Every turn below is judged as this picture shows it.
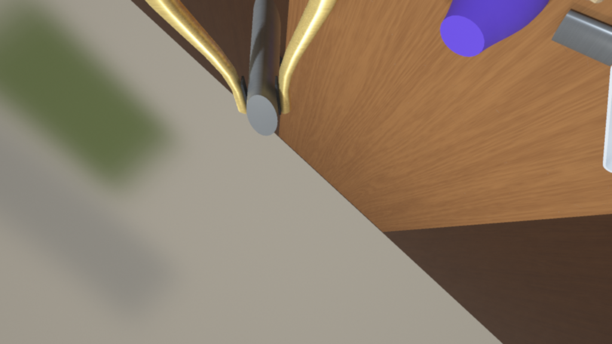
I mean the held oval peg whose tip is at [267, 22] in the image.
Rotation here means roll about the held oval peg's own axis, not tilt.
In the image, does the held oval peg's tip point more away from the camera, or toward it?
Away
